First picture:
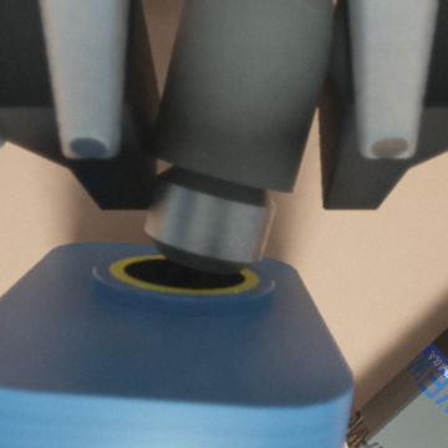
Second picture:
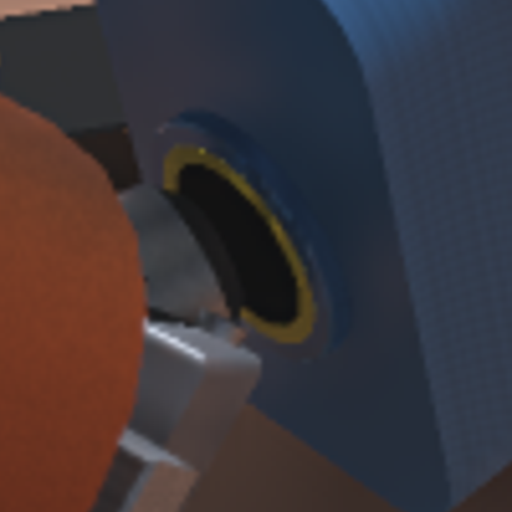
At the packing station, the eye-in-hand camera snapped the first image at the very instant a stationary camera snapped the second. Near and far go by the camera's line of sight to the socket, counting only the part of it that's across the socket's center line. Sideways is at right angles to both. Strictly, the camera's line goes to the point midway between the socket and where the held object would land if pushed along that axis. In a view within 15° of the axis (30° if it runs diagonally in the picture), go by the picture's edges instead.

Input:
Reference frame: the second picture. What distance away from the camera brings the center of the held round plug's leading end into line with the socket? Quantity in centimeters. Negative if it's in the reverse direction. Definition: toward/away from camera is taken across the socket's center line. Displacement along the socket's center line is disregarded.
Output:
-0.19
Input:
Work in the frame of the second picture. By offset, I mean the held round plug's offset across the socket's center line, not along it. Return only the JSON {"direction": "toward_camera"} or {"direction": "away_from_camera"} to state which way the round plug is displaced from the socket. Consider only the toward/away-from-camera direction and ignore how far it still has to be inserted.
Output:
{"direction": "away_from_camera"}
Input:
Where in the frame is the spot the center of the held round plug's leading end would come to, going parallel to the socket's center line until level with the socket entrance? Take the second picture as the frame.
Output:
x=226, y=241
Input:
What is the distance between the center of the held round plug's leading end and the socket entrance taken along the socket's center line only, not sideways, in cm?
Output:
0.21 cm
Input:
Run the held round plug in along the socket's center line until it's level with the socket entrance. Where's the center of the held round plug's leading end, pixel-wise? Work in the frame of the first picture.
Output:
x=198, y=273
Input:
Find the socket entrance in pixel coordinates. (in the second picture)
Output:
x=237, y=245
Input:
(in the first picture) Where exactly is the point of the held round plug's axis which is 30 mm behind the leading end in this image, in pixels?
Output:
x=249, y=64
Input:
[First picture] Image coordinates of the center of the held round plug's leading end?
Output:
x=199, y=260
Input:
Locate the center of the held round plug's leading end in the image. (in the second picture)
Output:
x=209, y=253
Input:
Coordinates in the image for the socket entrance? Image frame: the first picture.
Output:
x=185, y=273
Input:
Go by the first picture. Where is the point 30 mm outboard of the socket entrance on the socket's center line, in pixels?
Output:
x=200, y=71
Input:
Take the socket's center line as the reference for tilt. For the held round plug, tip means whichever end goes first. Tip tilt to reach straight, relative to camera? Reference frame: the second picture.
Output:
7° away from the camera.
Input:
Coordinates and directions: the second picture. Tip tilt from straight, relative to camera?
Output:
7° toward the camera.
